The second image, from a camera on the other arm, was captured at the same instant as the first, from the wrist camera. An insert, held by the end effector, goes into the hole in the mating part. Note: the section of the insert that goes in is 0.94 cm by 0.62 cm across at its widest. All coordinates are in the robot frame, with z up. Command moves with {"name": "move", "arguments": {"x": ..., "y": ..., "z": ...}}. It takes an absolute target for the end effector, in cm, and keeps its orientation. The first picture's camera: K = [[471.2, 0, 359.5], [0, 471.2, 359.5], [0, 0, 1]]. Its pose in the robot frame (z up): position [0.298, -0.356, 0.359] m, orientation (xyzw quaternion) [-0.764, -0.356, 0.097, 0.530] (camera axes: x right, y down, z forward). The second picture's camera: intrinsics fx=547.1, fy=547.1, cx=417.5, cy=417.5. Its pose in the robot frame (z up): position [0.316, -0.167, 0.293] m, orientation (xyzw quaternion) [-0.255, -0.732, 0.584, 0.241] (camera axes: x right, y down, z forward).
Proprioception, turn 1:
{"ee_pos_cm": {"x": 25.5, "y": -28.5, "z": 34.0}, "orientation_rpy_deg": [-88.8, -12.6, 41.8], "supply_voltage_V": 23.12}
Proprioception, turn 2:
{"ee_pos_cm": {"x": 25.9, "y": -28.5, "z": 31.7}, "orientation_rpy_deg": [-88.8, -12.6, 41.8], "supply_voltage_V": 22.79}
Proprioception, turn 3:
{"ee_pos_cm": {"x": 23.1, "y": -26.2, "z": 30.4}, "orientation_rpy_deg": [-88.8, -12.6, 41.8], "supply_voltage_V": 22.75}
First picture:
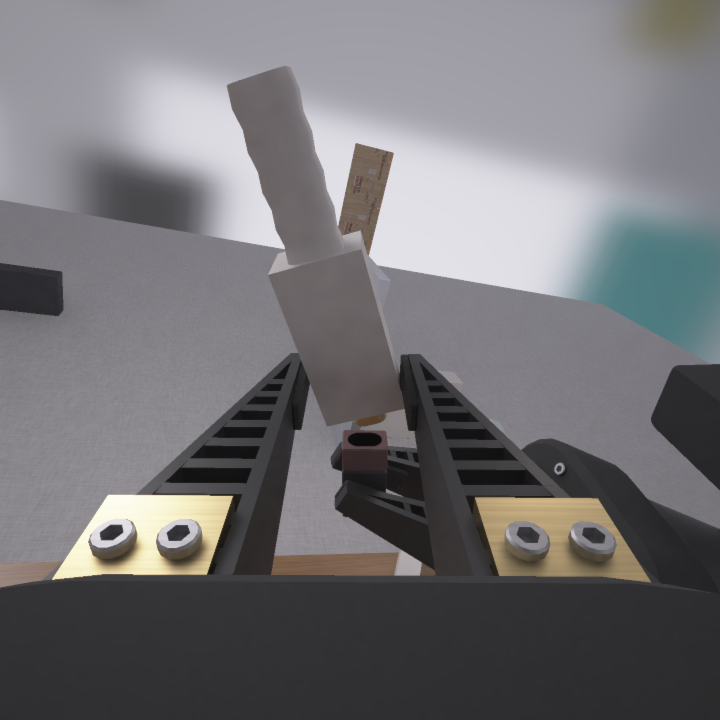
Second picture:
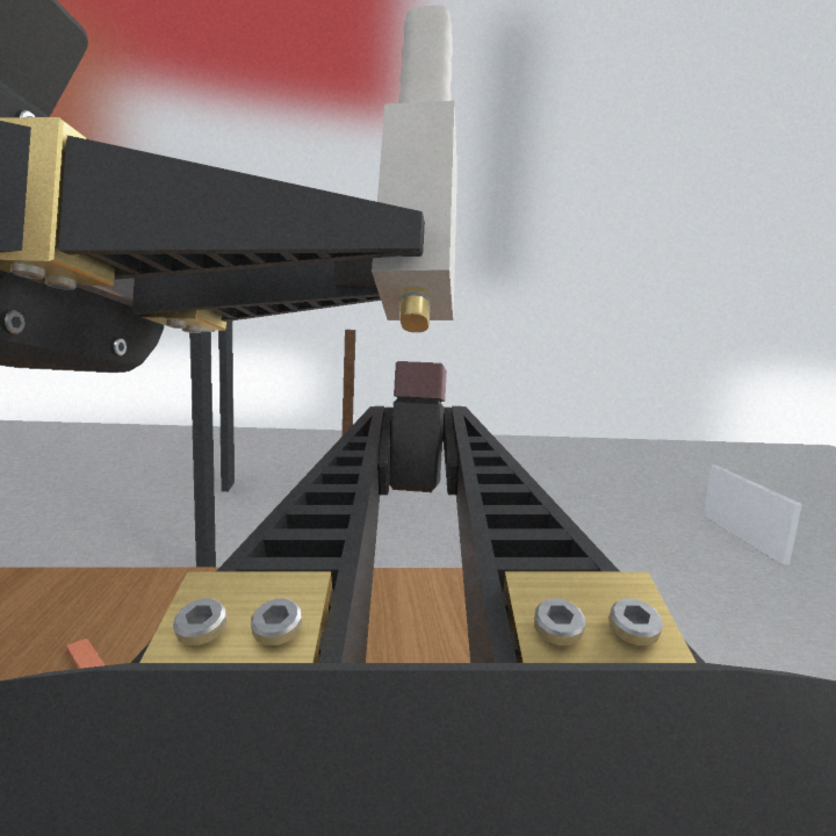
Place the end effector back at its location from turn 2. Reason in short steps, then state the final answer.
Now at {"x": 23.1, "y": -26.2, "z": 30.4}
Move by {"x": 2.8, "y": -2.3, "z": 1.3}
x: 23.1 + 2.8 = 25.9
y: -26.2 - 2.3 = -28.5
z: 30.4 + 1.3 = 31.7
So: {"name": "move", "arguments": {"x": 25.9, "y": -28.5, "z": 31.7}}
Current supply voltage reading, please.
22.75 V
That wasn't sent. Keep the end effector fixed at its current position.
{"name": "move", "arguments": {"x": 23.1, "y": -26.2, "z": 30.4}}
